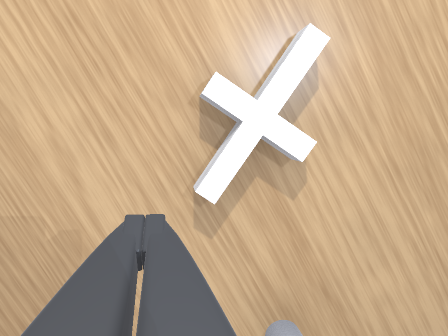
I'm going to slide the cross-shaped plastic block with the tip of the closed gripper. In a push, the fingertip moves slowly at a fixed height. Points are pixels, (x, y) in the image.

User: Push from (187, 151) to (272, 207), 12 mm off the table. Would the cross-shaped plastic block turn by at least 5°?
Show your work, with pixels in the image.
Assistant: In the image, it goes mostly right.
The center of mass is at (256, 118).
The push's line passes below the center of mass.
Pushing right, below the center of mass, turns it counterclockwise.
Answer: Yes.
